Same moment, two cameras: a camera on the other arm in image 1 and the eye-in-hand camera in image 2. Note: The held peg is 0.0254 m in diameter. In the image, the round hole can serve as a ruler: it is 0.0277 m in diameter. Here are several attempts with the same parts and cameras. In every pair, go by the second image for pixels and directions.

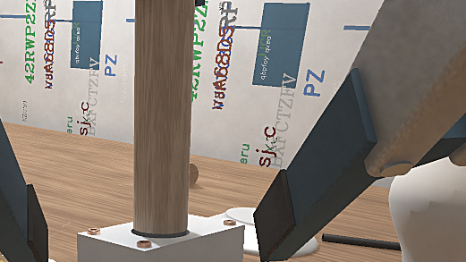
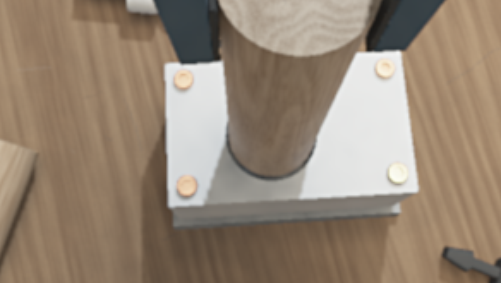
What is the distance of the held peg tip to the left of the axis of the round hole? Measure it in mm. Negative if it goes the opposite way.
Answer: 0

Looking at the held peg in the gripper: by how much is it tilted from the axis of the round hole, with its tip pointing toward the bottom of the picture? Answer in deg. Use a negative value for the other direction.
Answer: 0

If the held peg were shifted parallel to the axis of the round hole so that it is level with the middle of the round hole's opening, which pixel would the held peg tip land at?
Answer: (271, 134)

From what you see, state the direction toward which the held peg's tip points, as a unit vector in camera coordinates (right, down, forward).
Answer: [-0.01, 0.34, 0.94]

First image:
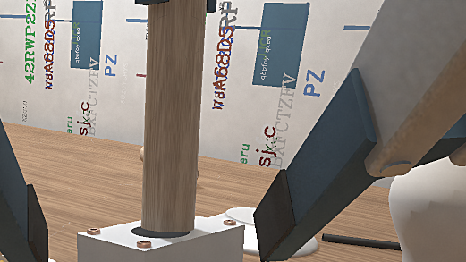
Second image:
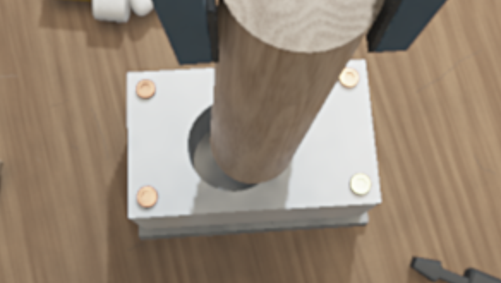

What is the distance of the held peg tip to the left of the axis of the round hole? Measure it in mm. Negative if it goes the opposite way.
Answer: -6

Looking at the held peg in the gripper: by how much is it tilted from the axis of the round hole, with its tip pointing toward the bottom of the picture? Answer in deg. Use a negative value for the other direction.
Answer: 1

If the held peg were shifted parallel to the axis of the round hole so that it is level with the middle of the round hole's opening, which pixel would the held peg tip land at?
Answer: (253, 140)

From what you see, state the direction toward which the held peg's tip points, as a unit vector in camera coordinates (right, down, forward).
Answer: [-0.06, 0.36, 0.93]

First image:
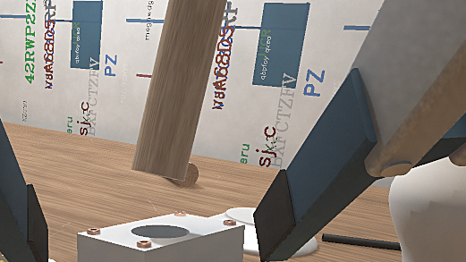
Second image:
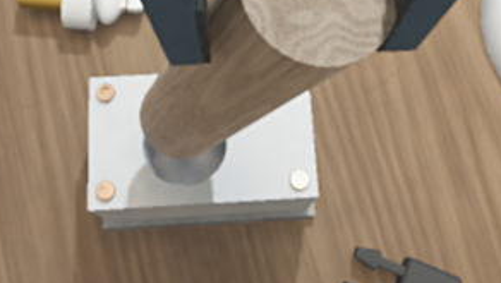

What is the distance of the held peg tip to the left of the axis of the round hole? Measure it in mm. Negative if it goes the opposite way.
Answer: -1

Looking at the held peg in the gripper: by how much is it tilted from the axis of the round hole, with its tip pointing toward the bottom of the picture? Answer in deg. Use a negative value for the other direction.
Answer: -3

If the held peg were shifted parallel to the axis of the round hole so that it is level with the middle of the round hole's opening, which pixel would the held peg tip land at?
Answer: (188, 133)

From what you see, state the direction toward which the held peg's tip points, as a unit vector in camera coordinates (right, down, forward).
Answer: [-0.26, 0.28, 0.93]

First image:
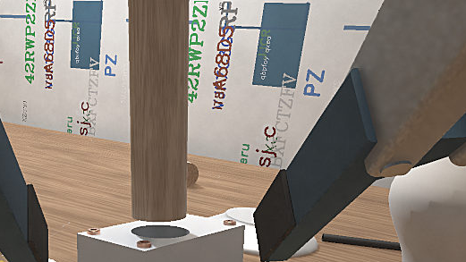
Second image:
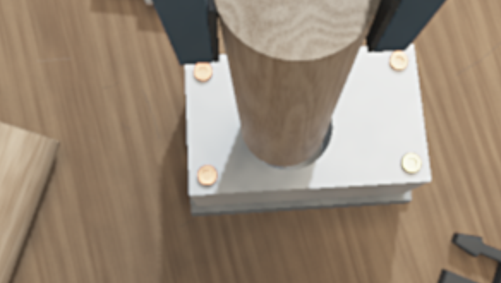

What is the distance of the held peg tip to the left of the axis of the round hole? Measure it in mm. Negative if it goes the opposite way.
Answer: 2

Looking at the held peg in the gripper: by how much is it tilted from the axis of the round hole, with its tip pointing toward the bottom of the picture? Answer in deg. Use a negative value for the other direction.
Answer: 0

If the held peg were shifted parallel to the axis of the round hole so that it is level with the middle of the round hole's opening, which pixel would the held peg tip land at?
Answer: (281, 128)

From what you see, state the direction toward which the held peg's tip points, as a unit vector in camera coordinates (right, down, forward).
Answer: [0.02, 0.31, 0.95]

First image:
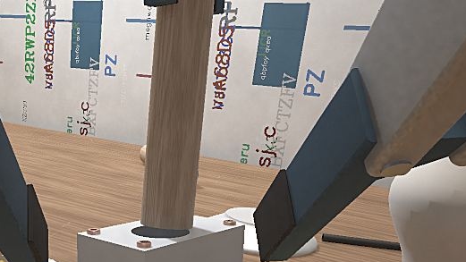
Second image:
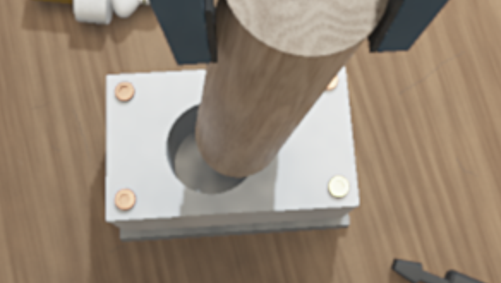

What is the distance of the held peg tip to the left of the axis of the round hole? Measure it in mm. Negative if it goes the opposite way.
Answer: -8

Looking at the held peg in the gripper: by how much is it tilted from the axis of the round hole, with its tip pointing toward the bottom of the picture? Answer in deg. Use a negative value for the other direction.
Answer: 0

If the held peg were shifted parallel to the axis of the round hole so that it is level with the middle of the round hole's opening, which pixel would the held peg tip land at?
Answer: (238, 134)

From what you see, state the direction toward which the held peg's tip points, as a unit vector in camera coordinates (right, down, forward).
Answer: [-0.10, 0.34, 0.94]
